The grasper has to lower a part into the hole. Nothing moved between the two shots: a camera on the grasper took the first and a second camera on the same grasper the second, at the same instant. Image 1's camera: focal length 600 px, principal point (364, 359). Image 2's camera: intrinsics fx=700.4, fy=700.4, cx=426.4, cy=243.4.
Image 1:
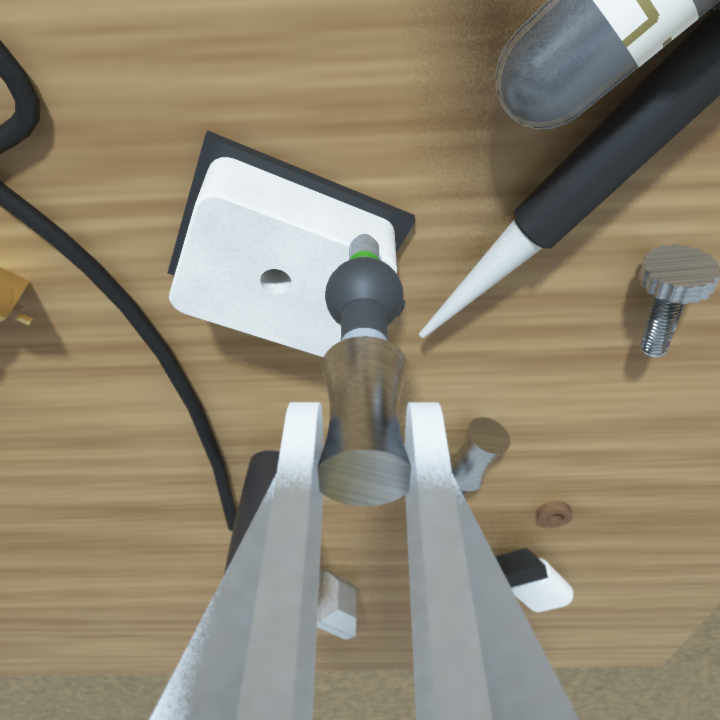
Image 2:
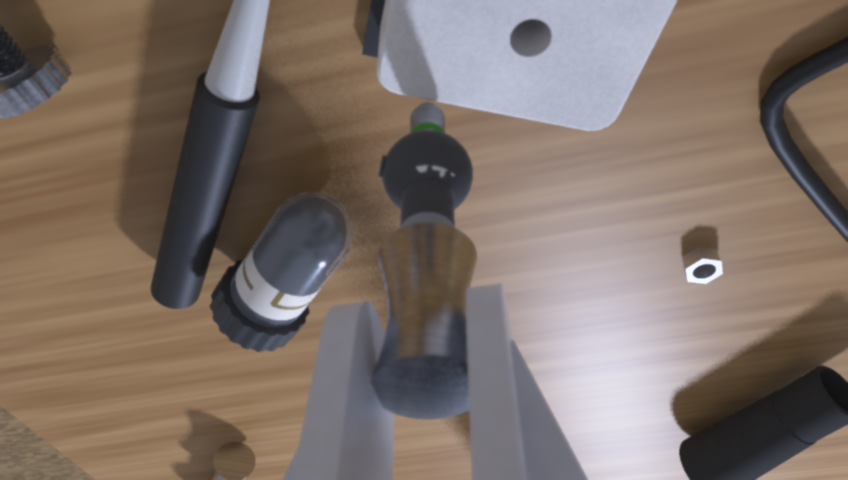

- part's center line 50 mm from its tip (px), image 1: (364, 402)
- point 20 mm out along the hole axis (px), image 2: (543, 98)
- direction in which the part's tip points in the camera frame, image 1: [0.00, -0.71, 0.70]

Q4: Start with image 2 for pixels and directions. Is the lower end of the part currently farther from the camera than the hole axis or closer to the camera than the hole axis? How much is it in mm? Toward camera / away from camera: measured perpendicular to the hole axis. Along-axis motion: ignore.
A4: farther, 13.6 mm

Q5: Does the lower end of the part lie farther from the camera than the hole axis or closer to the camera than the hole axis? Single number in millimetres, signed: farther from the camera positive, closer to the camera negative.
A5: 13.6
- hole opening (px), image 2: (530, 38)
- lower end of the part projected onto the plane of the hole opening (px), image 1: (364, 241)
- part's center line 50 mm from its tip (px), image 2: (427, 299)
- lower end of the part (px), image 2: (427, 111)
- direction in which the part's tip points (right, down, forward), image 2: [0.00, -0.71, 0.70]
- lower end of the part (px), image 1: (364, 241)
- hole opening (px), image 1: (275, 281)
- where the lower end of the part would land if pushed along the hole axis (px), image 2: (427, 110)
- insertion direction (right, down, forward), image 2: [0.00, -0.71, 0.70]
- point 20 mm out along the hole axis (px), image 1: (266, 336)

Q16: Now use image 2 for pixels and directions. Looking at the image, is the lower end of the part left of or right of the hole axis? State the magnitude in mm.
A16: left, 21.4 mm

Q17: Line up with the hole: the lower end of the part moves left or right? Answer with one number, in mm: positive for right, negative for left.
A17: 21.4

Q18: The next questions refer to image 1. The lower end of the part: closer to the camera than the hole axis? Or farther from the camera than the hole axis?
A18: closer

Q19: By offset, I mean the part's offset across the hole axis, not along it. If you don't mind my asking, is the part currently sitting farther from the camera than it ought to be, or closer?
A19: closer
